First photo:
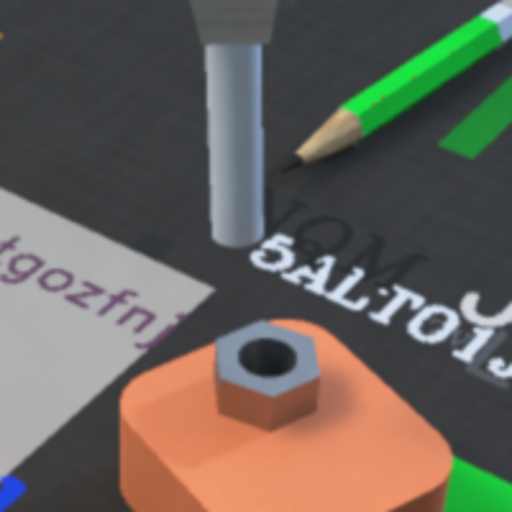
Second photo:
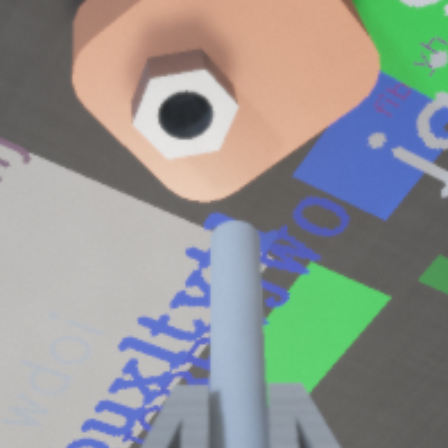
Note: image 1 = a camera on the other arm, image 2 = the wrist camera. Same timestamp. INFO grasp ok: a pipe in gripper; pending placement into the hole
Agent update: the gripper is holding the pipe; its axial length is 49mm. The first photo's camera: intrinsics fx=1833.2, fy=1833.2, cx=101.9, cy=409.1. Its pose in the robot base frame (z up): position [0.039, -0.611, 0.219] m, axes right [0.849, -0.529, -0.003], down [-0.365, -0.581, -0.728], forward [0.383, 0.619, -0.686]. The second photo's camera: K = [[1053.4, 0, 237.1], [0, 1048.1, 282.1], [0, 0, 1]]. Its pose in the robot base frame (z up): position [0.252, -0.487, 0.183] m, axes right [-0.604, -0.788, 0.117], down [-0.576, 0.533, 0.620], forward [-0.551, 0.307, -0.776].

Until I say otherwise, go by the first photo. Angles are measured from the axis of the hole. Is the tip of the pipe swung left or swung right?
It's swung right.
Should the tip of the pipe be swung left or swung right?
It should be swung left.
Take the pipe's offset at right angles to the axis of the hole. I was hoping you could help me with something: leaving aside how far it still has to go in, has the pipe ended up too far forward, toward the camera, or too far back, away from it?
forward
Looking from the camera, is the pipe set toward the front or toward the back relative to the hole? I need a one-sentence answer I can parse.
It is set toward the front.
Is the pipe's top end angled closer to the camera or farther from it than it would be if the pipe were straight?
It's angled farther from the camera.
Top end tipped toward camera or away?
away
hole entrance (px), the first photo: x=267, y=357
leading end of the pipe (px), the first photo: x=237, y=233
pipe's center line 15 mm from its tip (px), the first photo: x=235, y=142
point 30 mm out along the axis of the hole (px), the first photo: x=279, y=205
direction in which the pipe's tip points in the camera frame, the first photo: [0.07, 0.80, 0.60]
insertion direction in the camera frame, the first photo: [0.00, 0.73, 0.69]
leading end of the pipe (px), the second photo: x=235, y=239
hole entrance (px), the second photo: x=185, y=115
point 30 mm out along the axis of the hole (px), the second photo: x=201, y=216
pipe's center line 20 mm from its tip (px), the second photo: x=237, y=333
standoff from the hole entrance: 28 mm
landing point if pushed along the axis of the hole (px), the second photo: x=216, y=143
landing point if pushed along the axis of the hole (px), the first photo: x=229, y=377
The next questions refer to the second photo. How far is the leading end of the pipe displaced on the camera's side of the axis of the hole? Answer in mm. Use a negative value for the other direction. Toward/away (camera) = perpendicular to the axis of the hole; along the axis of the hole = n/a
-6
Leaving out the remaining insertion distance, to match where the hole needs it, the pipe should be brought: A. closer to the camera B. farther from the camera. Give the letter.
A
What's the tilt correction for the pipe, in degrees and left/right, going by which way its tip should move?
6° left
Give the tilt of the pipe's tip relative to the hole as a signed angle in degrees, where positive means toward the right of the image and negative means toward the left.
+6°
